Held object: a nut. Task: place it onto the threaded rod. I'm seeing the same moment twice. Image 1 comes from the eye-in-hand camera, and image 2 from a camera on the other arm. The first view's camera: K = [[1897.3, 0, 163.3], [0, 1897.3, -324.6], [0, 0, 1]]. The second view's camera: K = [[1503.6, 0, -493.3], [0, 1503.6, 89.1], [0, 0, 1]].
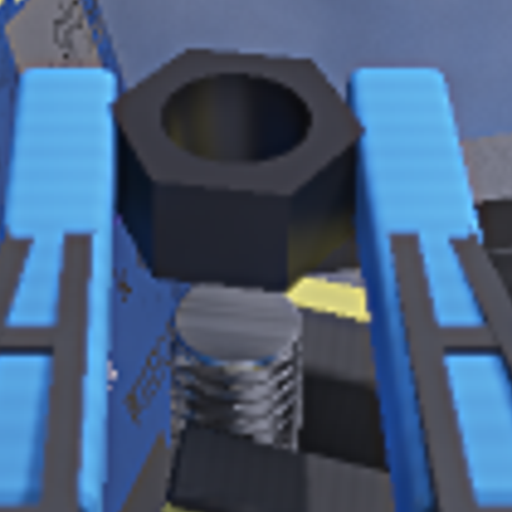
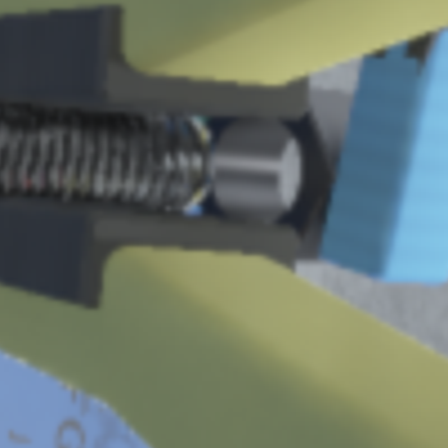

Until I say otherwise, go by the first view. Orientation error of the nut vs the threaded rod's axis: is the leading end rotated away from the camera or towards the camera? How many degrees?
0°
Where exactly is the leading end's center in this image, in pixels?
(234, 214)
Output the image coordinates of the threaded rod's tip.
(236, 318)
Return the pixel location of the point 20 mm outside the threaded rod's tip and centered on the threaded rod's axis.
(240, 92)
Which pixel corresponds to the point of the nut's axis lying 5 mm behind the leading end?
(235, 157)
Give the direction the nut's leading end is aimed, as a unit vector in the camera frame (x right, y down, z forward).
[0.00, 0.92, 0.39]
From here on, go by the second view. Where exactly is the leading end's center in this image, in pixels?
(254, 169)
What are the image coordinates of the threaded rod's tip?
(176, 162)
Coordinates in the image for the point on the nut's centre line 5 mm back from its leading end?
(295, 173)
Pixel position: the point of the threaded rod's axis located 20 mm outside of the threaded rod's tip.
(343, 176)
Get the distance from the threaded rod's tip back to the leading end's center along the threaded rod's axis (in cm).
0.9 cm
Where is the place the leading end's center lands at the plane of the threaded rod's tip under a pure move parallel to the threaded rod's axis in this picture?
(174, 163)
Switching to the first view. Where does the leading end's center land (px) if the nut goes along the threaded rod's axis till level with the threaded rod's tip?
(232, 317)
